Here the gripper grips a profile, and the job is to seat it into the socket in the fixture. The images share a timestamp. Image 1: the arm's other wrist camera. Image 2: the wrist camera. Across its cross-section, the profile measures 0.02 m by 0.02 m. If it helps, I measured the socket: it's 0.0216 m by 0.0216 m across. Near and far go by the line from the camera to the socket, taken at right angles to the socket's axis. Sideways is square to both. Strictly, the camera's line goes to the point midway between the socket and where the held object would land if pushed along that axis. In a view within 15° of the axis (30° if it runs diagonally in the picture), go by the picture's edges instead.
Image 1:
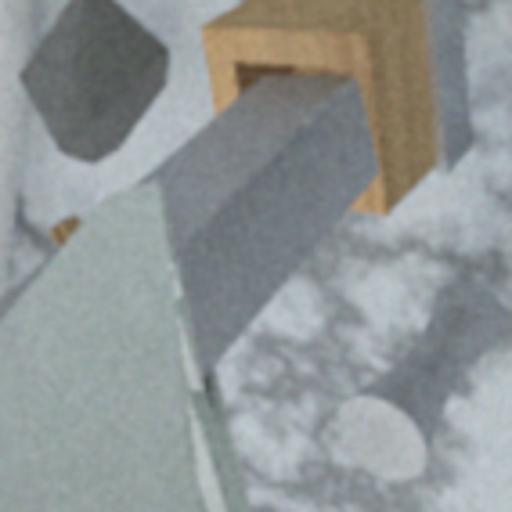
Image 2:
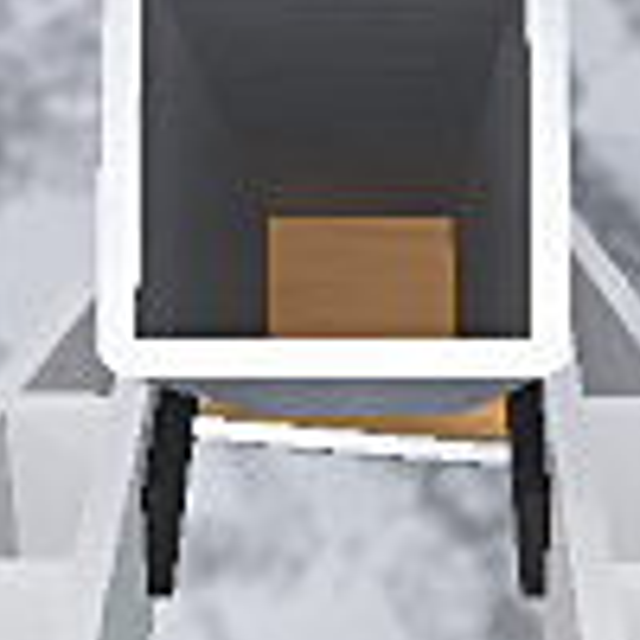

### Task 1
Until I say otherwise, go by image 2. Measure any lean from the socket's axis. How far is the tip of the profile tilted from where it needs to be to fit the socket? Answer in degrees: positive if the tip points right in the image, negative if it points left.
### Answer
+3°
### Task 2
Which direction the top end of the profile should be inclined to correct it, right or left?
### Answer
It should be inclined to the right.
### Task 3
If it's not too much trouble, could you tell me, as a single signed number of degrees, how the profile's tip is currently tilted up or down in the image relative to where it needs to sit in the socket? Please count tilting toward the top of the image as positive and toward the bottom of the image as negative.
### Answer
+2°
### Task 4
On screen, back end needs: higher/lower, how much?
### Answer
Higher, 2°
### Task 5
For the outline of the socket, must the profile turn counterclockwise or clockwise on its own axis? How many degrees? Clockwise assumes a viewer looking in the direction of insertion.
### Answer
Clockwise, 5 degrees
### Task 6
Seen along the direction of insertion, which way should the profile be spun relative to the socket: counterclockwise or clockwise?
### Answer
It should be spun clockwise.
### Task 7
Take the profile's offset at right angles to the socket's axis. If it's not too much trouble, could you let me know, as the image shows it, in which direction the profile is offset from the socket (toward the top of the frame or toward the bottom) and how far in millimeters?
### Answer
Toward the bottom of the frame, 6.8 mm
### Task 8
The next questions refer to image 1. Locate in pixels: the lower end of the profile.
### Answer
(318, 126)
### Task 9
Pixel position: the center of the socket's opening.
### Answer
(290, 119)
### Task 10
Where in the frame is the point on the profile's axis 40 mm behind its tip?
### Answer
(200, 243)
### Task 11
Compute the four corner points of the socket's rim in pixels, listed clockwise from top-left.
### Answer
(233, 61), (336, 68), (350, 180), (249, 166)
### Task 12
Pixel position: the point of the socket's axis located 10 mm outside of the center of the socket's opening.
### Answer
(262, 141)
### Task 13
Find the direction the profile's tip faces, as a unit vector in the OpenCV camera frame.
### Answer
[0.54, -0.42, 0.73]
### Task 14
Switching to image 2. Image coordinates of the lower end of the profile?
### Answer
(360, 307)
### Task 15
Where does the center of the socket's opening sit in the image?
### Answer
(364, 236)
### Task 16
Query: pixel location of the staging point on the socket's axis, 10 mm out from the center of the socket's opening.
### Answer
(369, 222)
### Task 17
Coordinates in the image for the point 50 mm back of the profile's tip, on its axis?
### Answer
(353, 263)
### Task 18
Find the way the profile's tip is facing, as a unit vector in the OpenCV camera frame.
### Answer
[0.00, 0.25, 0.97]
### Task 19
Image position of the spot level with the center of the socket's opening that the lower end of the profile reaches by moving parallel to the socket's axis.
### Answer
(359, 309)
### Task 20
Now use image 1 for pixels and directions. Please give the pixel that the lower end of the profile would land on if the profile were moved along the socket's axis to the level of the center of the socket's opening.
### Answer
(323, 122)
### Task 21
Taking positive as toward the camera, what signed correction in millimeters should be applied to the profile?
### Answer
-5.5 mm
